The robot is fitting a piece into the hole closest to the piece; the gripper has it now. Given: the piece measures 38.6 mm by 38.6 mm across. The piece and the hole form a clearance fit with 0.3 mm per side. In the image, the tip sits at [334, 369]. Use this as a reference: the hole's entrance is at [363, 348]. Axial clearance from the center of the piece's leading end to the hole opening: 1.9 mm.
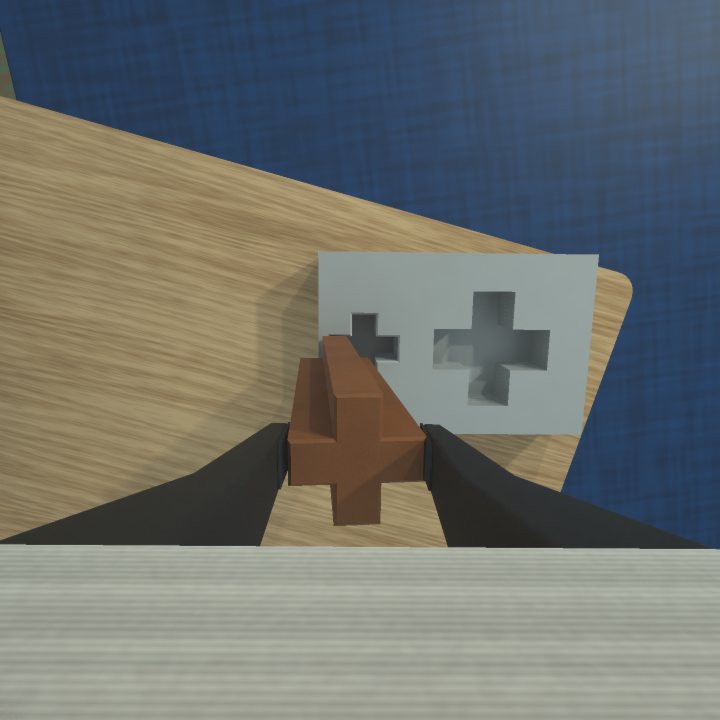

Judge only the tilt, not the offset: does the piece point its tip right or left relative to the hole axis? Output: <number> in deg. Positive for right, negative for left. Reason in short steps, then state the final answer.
Tip at [334, 369]
50 mm back along its center line: [339, 389]
If it were straight, that would be at [329, 389]
The difference has a component of 10.2 px right
At about 2.15 px/mm, that's 10.2 / 2.15 = 4.7 mm
Its tail end leans asin(4.7 / 50) = 5° that way, so its tip points left
So: -5

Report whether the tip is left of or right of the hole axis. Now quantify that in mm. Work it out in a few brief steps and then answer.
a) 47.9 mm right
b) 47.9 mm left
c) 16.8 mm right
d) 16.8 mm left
Tip at [334, 369], hole at [363, 348]
Gap along the axis ≈ 1.9 mm
Pushed straight in, it lands at [334, 368]
Its miss has a component of 29.3 px left
Scale that way ≈ 1.74 px/mm
Offset = 29.3 / 1.74 = 16.8 mm
So: d

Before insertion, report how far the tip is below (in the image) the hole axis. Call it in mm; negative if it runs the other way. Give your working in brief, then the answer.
Tip at [334, 369], hole at [363, 348]
Gap along the axis ≈ 1.9 mm
Pushed straight in, it lands at [334, 368]
Its miss has a component of 19.8 px down in the image
Scale that way ≈ 1.71 px/mm
Offset = 19.8 / 1.71 = 11.6 mm
So: 11.6
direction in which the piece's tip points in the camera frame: [-0.10, -0.17, 0.98]
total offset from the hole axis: 20.4 mm
